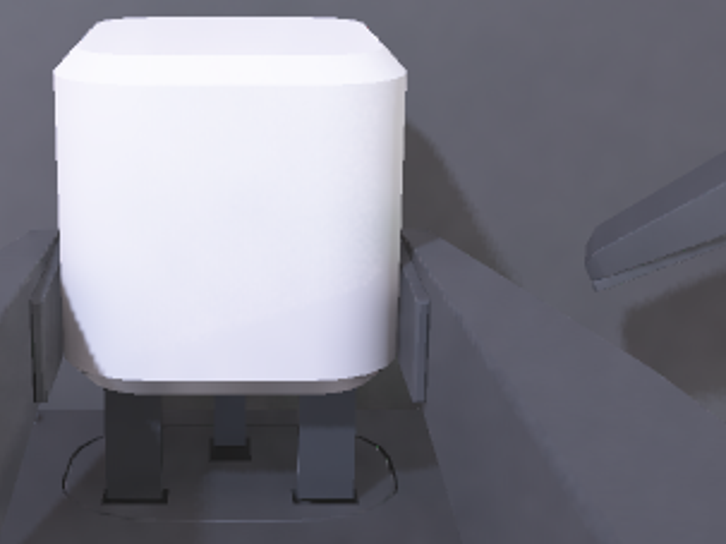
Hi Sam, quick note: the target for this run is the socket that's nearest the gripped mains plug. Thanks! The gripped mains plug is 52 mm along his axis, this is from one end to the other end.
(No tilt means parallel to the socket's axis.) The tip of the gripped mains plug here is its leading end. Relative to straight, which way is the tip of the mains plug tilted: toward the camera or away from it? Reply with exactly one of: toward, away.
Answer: away

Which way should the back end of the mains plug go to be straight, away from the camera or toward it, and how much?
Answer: Away from the camera, 5 degrees.
